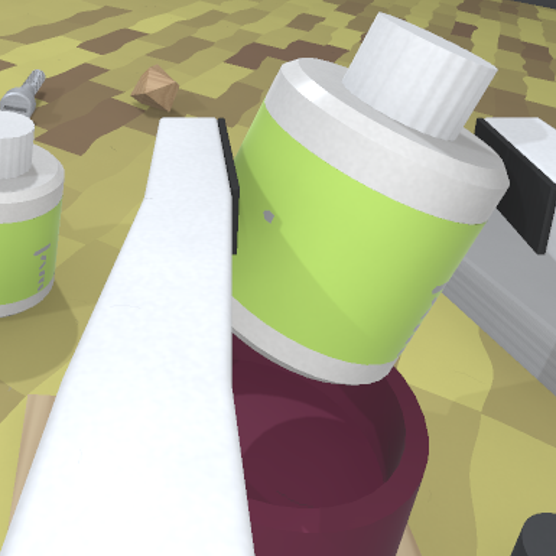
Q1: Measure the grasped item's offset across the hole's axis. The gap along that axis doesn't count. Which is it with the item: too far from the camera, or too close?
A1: Too far from the camera, 7.4 mm.
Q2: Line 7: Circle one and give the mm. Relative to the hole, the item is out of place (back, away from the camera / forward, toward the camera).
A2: Back, away from the camera, 7.4 mm
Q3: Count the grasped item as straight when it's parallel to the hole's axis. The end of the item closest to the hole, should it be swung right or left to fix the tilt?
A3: It should be swung right.
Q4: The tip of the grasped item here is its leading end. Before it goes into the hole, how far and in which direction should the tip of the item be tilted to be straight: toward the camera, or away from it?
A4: 6° away from the camera
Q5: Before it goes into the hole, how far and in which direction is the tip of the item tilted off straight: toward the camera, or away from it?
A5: 6° toward the camera
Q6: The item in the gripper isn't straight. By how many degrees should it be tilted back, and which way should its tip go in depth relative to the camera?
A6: 6°, tip away from the camera
